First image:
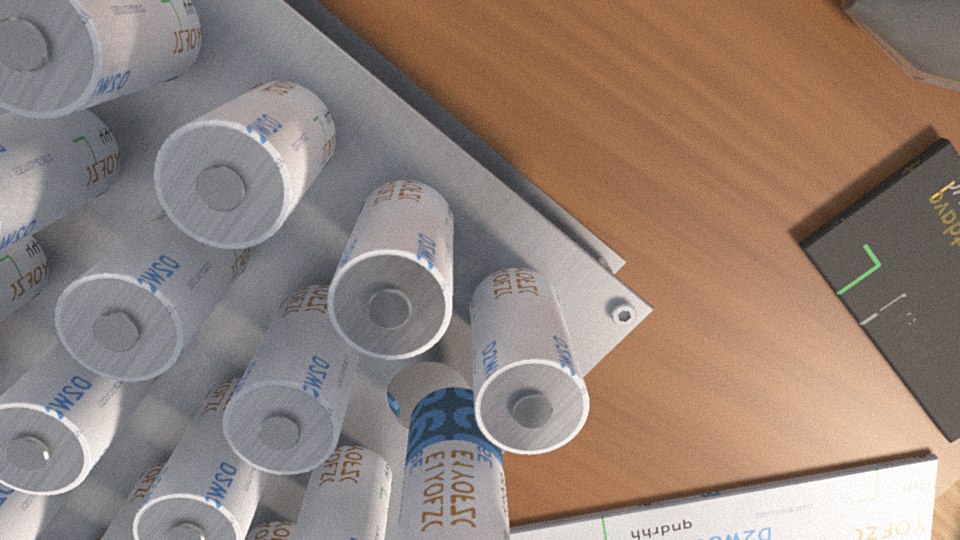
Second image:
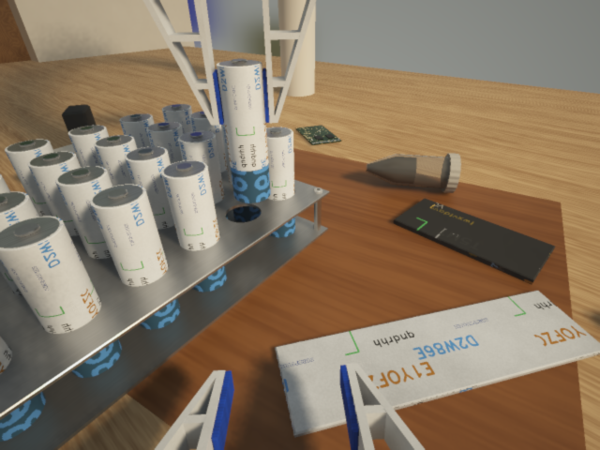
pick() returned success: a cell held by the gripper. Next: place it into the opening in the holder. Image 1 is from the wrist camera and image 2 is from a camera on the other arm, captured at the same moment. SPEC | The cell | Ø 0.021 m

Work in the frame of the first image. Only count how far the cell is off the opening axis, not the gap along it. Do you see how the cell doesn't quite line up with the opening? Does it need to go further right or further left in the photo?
It needs to go further left.
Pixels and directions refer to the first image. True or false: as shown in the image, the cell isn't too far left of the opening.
True
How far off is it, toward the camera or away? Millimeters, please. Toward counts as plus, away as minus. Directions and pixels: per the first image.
+1 mm
